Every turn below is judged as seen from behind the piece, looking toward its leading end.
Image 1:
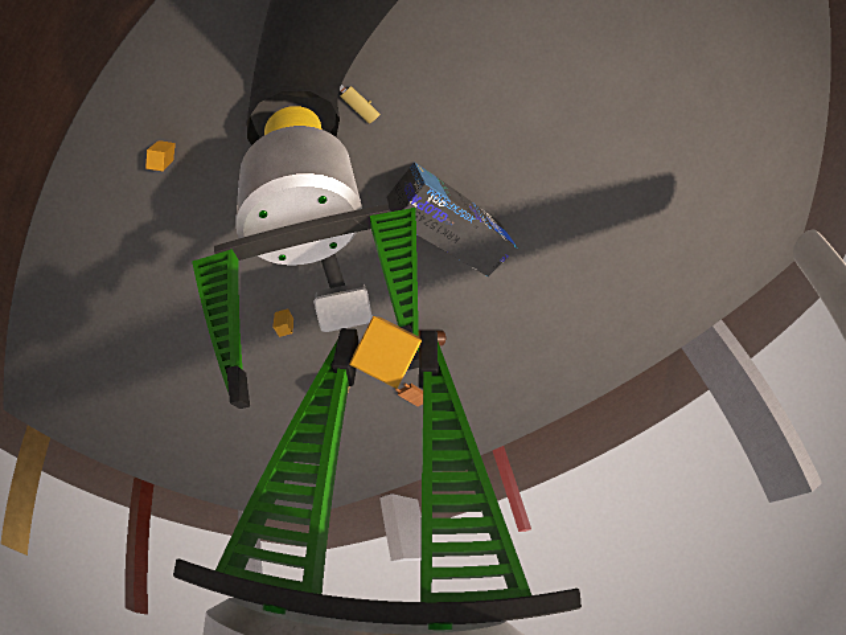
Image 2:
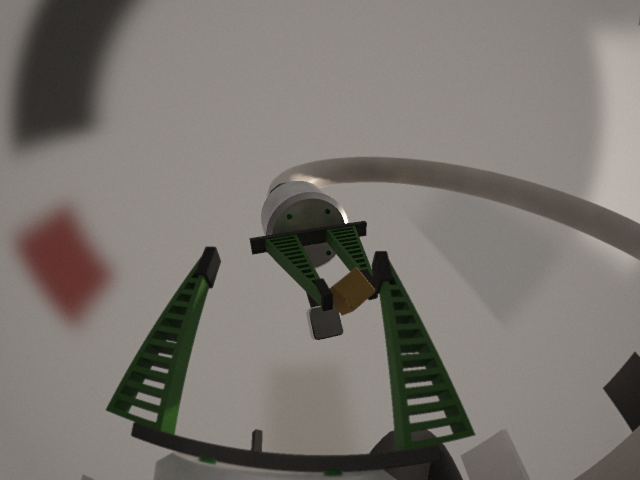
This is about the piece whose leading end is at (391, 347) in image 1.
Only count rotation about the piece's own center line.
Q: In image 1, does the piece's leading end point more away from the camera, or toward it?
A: away
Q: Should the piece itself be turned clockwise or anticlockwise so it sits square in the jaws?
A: anticlockwise
